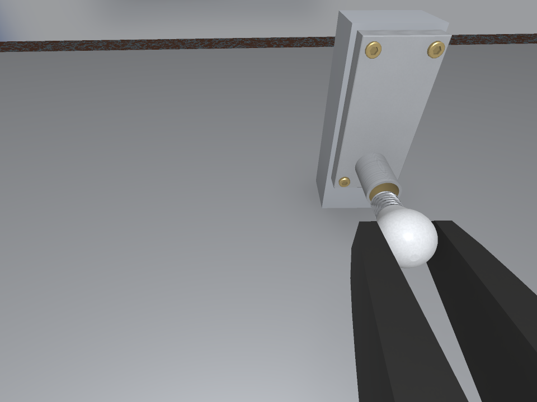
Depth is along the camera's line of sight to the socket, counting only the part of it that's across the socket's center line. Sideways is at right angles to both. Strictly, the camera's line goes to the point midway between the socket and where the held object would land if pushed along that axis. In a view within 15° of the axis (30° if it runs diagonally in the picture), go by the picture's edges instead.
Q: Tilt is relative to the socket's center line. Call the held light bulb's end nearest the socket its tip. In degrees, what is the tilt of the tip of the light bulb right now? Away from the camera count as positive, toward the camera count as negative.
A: +12°
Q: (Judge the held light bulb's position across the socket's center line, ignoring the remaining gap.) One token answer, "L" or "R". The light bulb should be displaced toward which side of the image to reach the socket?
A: R
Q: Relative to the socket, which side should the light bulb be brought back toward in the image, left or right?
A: Right
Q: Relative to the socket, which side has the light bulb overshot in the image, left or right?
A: Left
